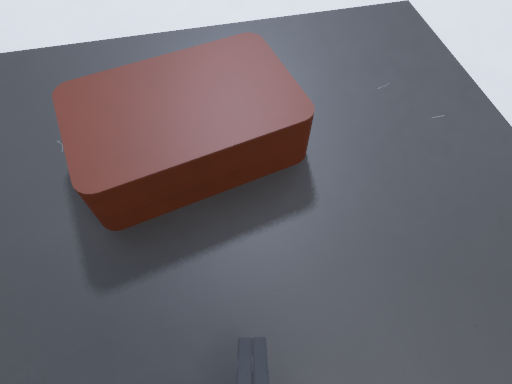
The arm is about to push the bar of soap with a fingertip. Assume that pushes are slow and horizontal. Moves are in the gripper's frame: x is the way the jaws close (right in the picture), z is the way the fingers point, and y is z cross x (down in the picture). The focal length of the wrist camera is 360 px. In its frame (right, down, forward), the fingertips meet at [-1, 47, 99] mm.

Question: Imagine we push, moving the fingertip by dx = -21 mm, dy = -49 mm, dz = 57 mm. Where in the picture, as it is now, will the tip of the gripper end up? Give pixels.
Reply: [196, 150]

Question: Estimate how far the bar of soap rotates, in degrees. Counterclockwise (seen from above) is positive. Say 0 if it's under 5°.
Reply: 0

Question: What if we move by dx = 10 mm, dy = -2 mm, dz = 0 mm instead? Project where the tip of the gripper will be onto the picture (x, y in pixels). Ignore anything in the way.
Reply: [289, 354]

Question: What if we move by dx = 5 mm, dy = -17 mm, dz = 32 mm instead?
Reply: [266, 252]

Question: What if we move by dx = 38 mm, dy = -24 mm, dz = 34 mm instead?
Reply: [358, 231]
